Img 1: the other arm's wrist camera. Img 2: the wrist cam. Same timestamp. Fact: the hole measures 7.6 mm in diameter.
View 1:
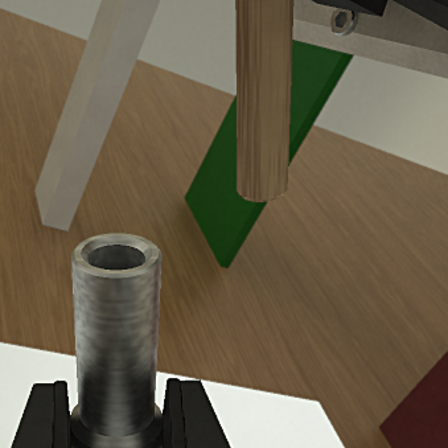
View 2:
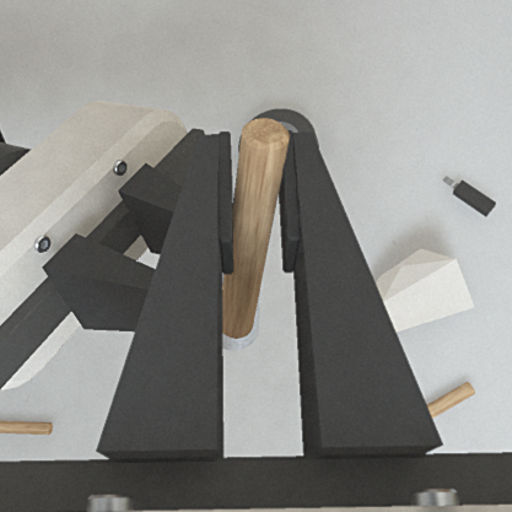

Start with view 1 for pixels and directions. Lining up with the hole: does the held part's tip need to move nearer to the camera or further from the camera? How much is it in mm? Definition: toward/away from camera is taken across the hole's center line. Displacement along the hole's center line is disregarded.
nearer, 19.0 mm
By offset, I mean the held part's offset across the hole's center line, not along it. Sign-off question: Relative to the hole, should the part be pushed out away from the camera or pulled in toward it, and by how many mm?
In toward the camera, 19.0 mm
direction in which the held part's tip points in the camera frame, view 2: [-0.09, 0.74, 0.67]
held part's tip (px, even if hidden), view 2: x=235, y=324
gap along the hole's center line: 0.5 mm
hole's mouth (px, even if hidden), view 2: x=229, y=219
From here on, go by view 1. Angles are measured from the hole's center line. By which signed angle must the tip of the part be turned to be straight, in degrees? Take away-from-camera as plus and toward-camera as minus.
+2.1°
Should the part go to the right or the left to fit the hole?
It should go to the left.
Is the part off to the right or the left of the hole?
It's off to the right.
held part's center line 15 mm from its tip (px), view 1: x=263, y=86
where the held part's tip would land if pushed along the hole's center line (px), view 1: x=261, y=197
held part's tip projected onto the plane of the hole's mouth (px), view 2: x=235, y=326
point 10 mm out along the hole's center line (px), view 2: x=228, y=192
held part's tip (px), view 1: x=262, y=194
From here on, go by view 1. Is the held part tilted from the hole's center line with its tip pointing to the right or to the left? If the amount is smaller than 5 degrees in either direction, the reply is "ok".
right
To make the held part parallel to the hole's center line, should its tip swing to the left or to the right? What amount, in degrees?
left, 6.8 degrees
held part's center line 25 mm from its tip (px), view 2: x=247, y=247
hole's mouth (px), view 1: x=116, y=252
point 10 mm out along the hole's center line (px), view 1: x=116, y=177
